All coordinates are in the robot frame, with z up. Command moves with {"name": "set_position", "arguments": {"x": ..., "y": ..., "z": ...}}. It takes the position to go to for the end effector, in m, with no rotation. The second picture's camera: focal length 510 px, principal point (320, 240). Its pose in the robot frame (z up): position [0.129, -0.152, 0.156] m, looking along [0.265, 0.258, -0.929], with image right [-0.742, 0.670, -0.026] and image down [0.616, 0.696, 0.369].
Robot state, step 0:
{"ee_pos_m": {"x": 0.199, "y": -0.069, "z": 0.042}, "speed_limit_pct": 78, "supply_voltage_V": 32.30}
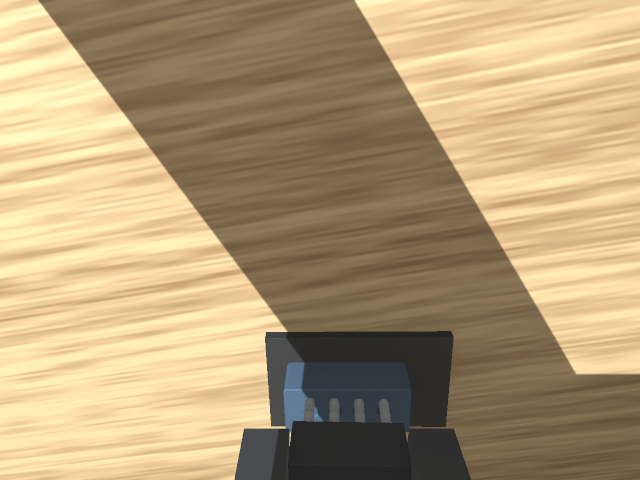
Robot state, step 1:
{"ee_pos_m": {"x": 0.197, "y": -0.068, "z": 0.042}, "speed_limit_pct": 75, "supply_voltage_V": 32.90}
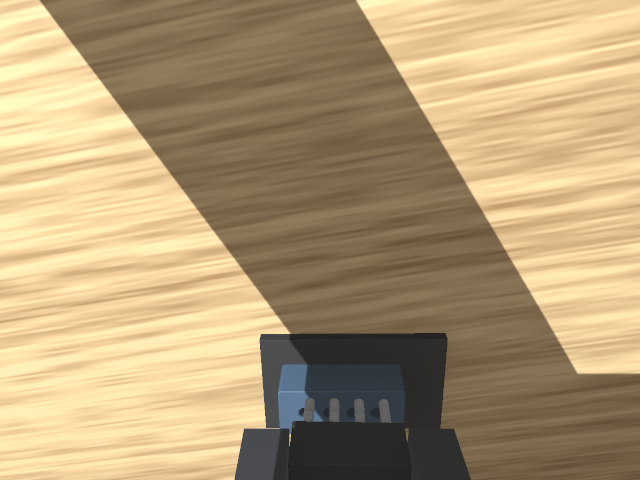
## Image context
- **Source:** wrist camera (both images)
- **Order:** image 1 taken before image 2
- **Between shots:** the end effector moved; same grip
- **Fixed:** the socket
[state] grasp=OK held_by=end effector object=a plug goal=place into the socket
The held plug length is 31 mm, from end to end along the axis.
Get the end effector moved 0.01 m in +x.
{"name": "set_position", "arguments": {"x": 0.207, "y": -0.068, "z": 0.042}}
